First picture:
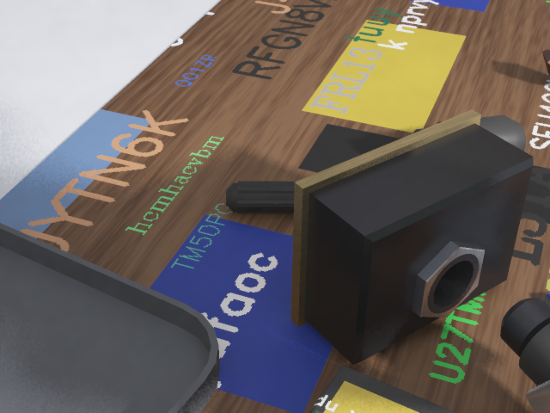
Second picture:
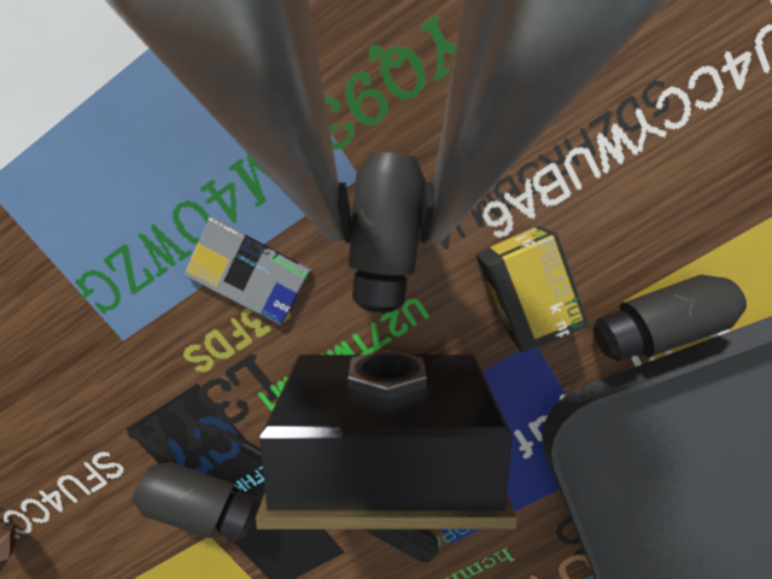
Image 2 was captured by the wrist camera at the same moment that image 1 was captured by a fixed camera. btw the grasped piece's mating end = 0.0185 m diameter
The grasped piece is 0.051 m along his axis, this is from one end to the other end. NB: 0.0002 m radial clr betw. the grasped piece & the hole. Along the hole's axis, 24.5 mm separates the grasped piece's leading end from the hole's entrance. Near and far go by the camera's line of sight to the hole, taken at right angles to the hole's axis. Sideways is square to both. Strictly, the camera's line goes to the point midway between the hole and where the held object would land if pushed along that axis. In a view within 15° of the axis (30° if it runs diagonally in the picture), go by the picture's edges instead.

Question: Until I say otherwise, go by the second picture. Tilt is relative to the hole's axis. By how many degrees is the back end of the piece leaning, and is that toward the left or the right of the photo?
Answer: 6°, toward the right.
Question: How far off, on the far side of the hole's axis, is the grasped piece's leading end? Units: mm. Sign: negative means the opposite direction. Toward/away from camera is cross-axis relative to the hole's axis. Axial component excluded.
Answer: -3.3
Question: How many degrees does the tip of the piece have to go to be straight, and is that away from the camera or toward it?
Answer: 4°, away from the camera
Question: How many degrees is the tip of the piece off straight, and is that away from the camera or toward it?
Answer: 4°, toward the camera
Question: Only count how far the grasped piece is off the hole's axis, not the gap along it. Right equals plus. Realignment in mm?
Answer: 3.4 mm
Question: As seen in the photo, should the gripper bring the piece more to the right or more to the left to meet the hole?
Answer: It should bring it more to the right.
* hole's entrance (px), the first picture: (453, 284)
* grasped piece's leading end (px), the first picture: (517, 313)
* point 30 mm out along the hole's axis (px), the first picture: (521, 335)
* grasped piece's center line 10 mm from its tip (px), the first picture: (538, 334)
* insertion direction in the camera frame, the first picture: [-0.58, -0.49, 0.65]
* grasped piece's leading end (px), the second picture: (377, 307)
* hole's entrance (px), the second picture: (387, 366)
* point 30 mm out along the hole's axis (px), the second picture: (387, 289)
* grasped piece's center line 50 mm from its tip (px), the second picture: (392, 159)
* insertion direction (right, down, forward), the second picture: [0.00, 0.96, 0.28]
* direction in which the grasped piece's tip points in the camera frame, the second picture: [-0.10, 0.97, 0.21]
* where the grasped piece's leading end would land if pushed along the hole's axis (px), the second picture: (377, 370)
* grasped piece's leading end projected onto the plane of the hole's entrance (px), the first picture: (461, 272)
